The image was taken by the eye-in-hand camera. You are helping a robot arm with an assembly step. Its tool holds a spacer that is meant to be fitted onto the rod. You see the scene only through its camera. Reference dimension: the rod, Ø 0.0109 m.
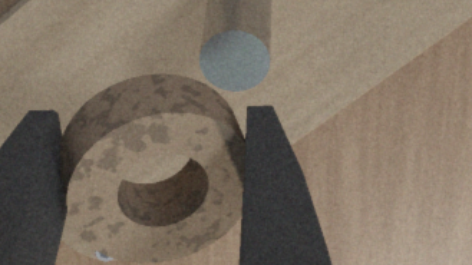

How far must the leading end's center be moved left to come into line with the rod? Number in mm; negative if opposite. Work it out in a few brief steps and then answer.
Leading end at (150, 148), rod at (234, 61)
Gap along the axis ≈ 24.1 mm
Pushed straight on, it lands at (167, 59)
Its miss has a component of 66.8 px left
Scale that way ≈ 6.58 px/mm
Offset = 66.8 / 6.58 = 10.2 mm
Answer: -10.2

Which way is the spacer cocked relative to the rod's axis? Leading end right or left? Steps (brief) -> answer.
Leading end at (150, 148)
10 mm back along its center line: (164, 195)
If it were straight, that would be at (142, 193)
The difference has a component of 22.6 px right
At about 7.99 px/mm, that's 22.6 / 7.99 = 2.8 mm
Its rear end leans asin(2.8 / 10) = 16° that way, so its leading end points left
Answer: left

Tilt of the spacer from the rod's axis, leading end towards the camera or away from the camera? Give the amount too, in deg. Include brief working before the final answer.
Leading end at (150, 148)
10 mm back along its center line: (164, 195)
If it were straight, that would be at (142, 193)
The difference has a component of 0.6 px away from the camera
At about 6.32 px/mm, that's 0.6 / 6.32 = 0.1 mm
Its rear end leans asin(0.1 / 10) = 1° that way, so its leading end points towards the camera
Answer: towards, 1°
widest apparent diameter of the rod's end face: 71 px
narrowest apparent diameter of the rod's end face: 61 px
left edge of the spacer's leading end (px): (58, 152)
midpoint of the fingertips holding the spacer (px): (157, 146)
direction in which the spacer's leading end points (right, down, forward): [-0.31, -0.54, 0.78]
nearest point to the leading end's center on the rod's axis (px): (227, 150)
